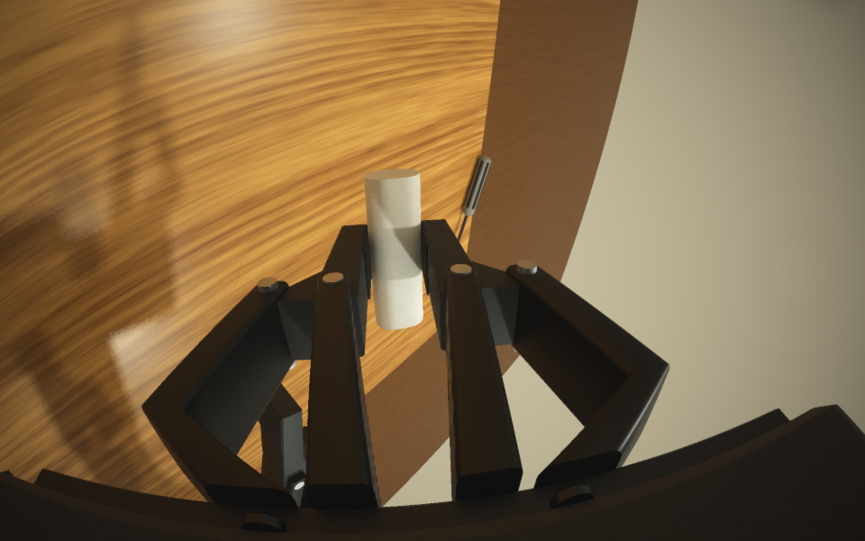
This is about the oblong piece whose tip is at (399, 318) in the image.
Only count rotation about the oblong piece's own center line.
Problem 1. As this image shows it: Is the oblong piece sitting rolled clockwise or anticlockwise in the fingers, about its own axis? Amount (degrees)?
Anticlockwise, 13°
